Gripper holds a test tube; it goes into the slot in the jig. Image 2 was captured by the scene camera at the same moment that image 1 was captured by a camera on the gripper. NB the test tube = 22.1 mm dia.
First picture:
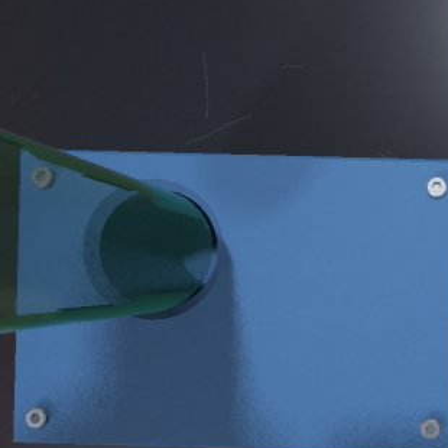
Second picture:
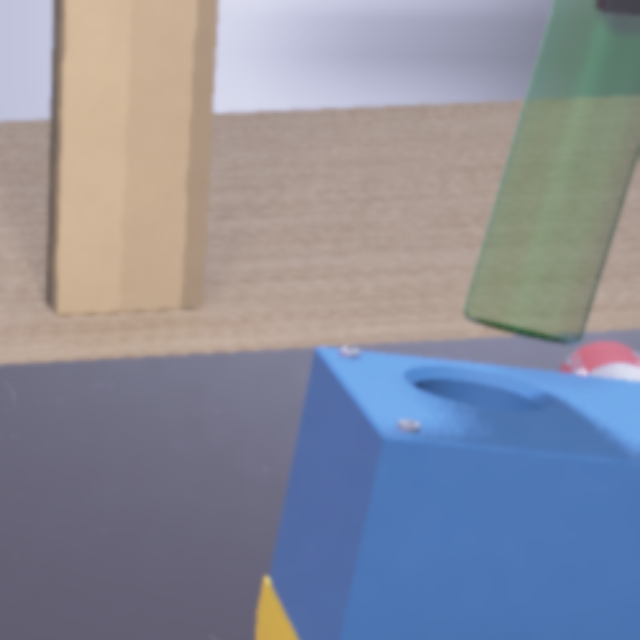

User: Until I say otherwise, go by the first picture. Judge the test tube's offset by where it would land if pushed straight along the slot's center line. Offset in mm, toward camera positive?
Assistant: 5.6 mm

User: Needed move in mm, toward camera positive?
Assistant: -5.6 mm

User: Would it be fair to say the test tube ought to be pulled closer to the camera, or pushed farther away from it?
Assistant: pushed

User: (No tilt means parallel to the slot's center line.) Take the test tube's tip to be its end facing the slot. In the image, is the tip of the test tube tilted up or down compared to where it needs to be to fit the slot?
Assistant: down

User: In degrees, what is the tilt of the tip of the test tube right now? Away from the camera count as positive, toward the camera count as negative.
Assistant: +7°

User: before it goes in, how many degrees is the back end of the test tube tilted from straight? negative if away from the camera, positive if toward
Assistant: +7°

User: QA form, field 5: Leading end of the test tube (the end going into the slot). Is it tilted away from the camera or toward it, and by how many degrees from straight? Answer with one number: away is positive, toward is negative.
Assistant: 7°
